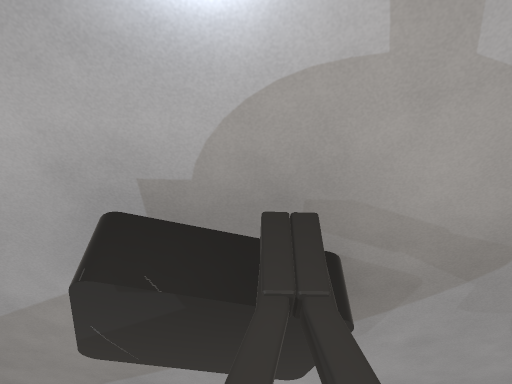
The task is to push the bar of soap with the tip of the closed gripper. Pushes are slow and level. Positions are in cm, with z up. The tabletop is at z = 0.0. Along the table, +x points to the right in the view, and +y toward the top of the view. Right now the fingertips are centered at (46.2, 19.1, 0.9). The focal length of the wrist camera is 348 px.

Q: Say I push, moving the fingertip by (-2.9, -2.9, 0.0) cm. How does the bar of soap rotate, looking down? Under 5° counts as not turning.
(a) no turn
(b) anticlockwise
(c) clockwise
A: b

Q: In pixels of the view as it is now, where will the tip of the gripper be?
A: (195, 283)

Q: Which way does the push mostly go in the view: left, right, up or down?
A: left

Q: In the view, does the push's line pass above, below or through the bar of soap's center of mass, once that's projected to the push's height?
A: Above it
